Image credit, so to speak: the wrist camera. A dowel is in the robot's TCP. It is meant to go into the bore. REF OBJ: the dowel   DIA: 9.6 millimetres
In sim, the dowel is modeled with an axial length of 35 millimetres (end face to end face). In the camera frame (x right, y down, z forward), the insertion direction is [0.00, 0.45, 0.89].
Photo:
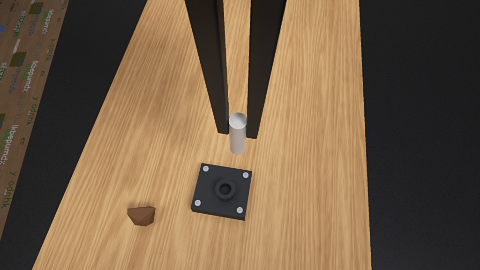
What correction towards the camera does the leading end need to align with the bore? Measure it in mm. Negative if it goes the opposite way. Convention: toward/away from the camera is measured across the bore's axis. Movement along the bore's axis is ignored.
+0.2
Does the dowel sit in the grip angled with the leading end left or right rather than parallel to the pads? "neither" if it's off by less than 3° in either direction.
neither
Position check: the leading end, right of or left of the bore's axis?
Right
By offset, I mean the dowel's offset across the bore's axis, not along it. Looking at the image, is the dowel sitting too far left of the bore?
No
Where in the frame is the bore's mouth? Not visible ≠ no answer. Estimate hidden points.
(225,188)
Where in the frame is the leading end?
(237,147)
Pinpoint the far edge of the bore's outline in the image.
(224,183)
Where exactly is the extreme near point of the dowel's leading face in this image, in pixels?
(237,154)
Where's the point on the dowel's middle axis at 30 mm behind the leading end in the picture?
(237,125)
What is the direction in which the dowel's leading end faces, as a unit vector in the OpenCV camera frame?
[-0.02, 0.43, 0.90]
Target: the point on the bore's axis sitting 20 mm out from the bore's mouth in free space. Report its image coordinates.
(224,181)
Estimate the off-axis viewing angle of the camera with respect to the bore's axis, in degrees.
17°
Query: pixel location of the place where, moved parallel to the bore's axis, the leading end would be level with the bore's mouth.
(237,187)
